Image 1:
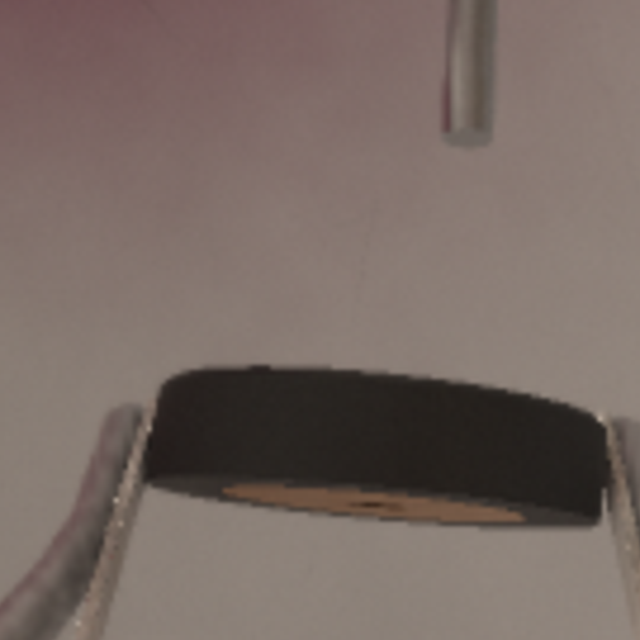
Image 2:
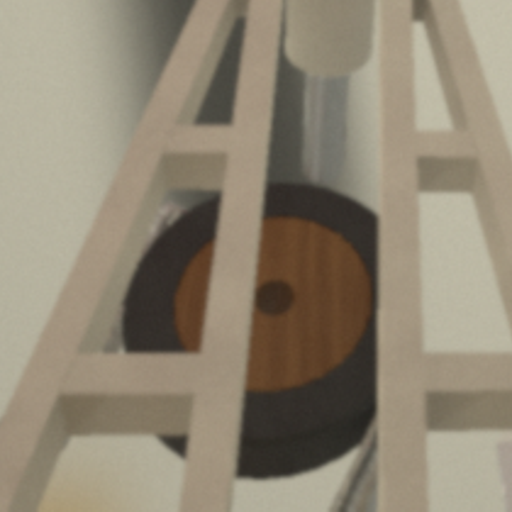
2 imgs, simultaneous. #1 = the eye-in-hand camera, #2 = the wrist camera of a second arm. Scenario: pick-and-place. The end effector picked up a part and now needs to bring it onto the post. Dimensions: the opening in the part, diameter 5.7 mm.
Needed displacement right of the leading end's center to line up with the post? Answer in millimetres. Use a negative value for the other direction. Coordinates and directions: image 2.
5.7
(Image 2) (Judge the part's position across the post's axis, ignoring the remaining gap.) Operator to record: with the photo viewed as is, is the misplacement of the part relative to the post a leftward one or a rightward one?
Leftward
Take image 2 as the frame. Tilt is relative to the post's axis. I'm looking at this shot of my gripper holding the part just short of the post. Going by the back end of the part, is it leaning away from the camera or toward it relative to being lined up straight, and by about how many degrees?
Away from the camera, 7°
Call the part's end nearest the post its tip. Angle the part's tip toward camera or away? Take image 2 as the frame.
away
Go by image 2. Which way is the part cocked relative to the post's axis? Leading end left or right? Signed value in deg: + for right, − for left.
0
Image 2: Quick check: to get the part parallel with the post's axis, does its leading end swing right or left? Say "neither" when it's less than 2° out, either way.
neither
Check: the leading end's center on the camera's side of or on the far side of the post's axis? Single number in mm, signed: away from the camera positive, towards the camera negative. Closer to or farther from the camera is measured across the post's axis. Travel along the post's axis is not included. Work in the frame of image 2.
3.4
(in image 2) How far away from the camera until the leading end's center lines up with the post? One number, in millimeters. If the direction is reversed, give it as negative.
-3.4
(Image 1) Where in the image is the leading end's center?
(388, 405)
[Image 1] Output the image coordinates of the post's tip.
(467, 138)
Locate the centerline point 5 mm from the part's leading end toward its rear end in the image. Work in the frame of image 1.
(381, 459)
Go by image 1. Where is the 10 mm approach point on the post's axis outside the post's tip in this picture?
(464, 231)
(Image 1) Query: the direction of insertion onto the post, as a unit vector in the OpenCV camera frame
[-0.01, -0.90, 0.43]
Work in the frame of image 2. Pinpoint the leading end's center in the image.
(274, 297)
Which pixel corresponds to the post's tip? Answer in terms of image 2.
(323, 167)
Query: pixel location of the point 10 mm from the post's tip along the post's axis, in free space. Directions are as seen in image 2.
(320, 224)
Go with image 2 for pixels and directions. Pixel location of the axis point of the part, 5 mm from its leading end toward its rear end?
(274, 318)
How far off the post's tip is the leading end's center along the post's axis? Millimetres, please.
27.7 mm
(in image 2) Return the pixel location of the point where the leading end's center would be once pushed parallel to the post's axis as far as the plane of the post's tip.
(278, 149)
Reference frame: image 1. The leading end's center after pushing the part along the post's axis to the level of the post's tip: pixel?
(403, 132)
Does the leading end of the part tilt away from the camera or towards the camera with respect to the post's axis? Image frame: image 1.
Towards
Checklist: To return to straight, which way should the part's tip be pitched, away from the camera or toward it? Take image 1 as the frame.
The tip should be pitched 6° away from the camera.
